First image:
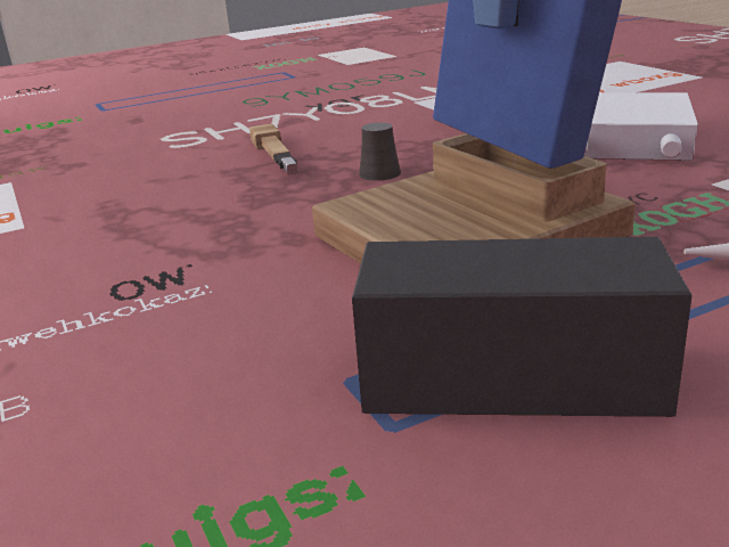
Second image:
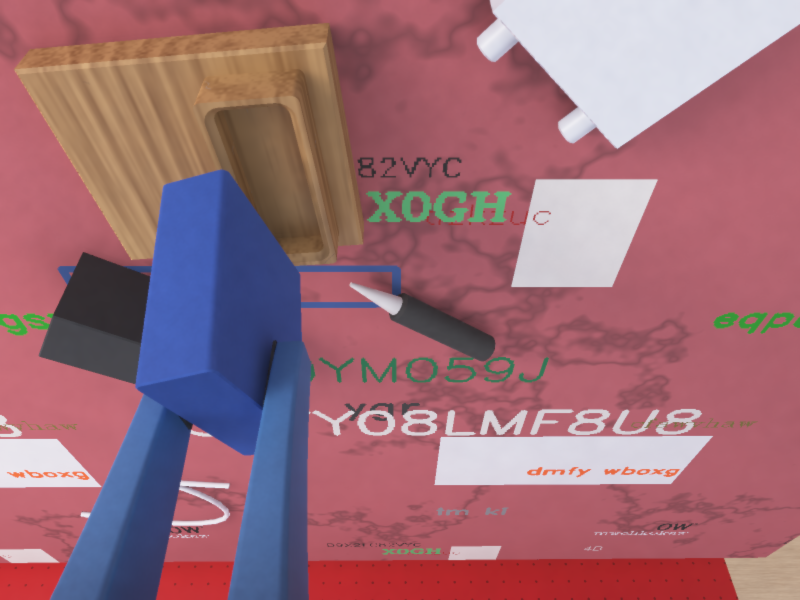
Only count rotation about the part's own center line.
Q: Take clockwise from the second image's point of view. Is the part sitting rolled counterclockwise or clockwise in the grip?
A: counterclockwise
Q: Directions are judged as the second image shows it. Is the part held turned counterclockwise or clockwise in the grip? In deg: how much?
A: 9° counterclockwise
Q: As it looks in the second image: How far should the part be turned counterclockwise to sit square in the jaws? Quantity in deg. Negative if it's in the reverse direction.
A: -9
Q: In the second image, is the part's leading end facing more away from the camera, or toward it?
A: away
